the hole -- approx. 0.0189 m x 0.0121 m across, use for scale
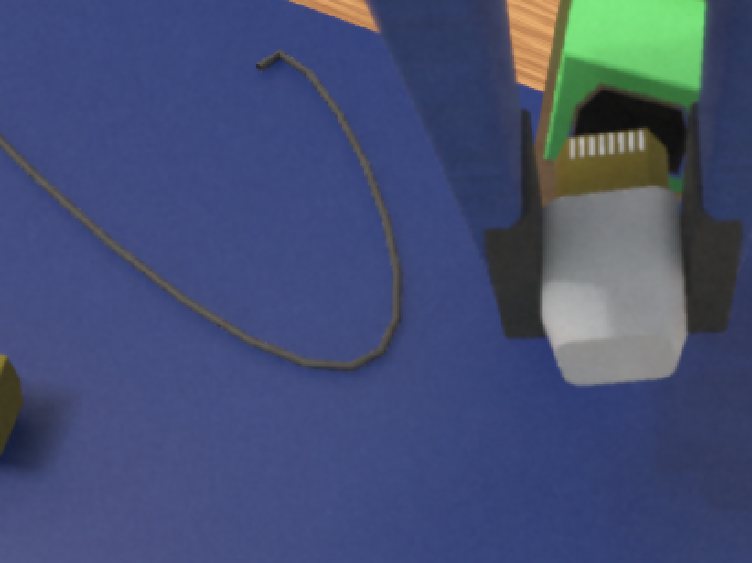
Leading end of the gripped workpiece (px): (610, 158)
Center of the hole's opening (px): (633, 130)
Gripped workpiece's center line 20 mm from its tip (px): (613, 265)
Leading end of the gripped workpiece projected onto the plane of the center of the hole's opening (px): (614, 130)
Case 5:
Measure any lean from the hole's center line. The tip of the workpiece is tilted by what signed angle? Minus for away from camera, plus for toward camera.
+7.8°
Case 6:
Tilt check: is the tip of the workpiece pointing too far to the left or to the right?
left
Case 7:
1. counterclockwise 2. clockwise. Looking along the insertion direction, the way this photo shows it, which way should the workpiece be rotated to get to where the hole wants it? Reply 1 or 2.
2
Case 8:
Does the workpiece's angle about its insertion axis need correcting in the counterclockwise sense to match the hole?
No.
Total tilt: 10.9 degrees
